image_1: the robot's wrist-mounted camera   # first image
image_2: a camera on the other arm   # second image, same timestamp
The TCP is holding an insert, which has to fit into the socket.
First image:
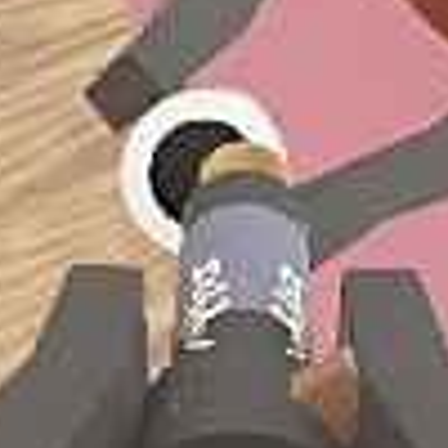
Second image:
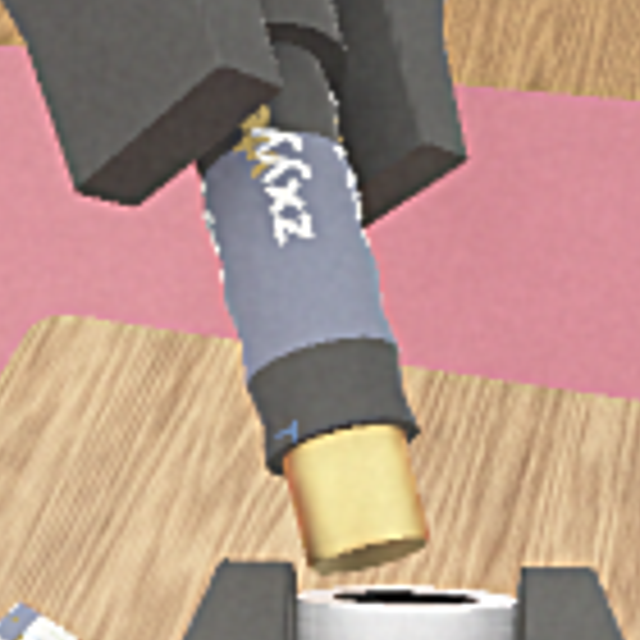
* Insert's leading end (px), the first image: [244, 182]
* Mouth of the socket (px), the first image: [204, 175]
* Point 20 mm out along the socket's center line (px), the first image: [203, 194]
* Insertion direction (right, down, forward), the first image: [0.00, -0.30, 0.95]
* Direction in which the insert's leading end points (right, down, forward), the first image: [0.03, -0.63, 0.78]
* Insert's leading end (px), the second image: [370, 556]
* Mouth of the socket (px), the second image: [406, 597]
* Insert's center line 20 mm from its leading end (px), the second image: [322, 368]
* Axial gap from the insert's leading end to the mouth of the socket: 4.4 mm
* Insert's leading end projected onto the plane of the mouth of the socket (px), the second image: [369, 600]
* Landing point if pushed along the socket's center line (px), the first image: [243, 178]

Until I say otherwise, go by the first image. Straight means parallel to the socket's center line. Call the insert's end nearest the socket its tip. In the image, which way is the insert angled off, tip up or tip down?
Tip up

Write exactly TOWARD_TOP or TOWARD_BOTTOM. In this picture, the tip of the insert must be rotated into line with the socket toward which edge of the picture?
TOWARD_BOTTOM
